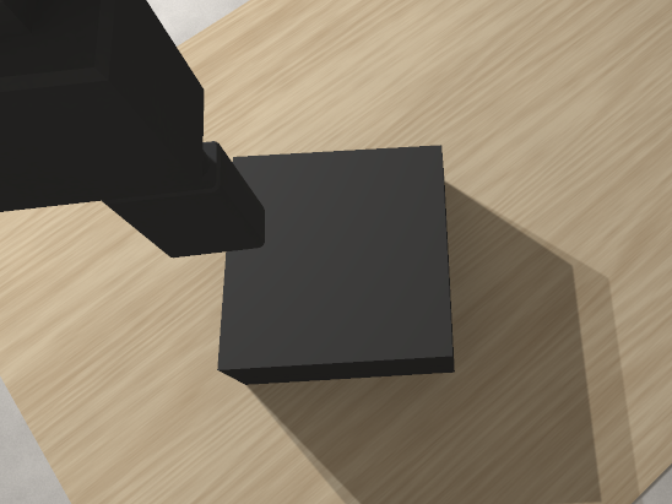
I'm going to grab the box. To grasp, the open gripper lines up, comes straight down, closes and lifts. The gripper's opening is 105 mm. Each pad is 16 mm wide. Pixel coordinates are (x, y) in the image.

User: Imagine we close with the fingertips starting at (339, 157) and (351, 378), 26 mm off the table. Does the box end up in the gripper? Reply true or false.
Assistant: true
